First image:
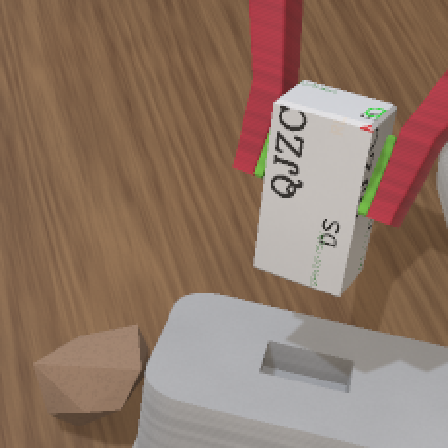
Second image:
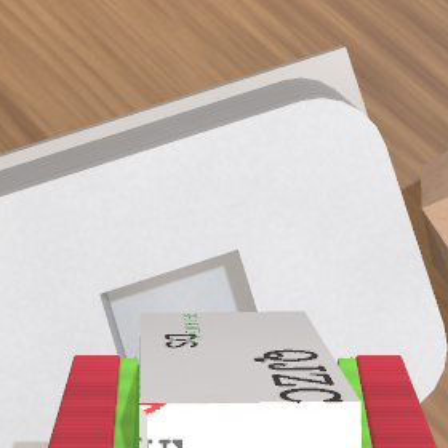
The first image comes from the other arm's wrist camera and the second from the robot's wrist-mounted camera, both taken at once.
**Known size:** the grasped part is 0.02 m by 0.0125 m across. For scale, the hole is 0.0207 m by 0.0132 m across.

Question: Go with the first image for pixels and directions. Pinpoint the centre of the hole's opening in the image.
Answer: [307, 366]

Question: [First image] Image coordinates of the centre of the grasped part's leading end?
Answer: [307, 271]

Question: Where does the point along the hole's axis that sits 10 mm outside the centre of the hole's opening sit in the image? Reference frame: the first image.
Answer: [316, 330]

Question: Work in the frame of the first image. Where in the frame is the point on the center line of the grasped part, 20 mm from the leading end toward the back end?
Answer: [322, 185]

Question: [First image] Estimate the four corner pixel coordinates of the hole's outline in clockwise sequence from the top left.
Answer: [268, 340], [353, 361], [348, 393], [259, 372]

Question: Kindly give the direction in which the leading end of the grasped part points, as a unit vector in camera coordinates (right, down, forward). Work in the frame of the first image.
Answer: [-0.05, 0.73, 0.69]

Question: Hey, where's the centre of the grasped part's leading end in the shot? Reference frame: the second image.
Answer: [222, 364]

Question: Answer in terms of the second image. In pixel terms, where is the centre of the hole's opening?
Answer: [182, 317]

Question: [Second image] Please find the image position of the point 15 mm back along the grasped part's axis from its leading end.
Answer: [232, 403]

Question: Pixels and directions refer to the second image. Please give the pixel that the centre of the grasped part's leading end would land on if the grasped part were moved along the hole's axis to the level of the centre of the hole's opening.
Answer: [217, 305]

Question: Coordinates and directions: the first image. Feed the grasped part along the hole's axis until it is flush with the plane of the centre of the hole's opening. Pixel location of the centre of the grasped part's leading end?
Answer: [285, 361]

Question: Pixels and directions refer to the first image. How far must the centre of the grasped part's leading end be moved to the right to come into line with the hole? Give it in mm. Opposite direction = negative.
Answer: +5

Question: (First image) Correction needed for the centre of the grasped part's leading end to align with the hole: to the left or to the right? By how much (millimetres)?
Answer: 5 mm right

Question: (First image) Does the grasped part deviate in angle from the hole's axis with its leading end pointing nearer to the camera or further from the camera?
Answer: further

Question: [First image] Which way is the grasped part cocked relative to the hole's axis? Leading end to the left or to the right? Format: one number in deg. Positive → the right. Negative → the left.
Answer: +4

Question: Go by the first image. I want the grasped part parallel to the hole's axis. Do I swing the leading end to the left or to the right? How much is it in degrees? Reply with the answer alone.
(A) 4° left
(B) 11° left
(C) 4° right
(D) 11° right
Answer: A

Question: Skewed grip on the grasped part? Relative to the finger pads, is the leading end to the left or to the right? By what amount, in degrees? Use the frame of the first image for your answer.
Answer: 3° right

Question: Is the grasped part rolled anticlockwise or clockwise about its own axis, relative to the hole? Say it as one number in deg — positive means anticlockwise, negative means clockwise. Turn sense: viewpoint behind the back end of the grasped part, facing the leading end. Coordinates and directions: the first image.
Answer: -17

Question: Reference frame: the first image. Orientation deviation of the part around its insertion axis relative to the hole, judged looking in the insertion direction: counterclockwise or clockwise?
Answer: clockwise

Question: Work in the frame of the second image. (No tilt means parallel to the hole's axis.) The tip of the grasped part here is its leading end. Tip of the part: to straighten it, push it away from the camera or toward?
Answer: Toward

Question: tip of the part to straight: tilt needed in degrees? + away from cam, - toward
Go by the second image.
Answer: -4°

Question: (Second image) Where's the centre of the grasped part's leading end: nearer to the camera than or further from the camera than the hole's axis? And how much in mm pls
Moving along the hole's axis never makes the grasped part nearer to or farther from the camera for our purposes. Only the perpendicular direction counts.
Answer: 1 mm nearer
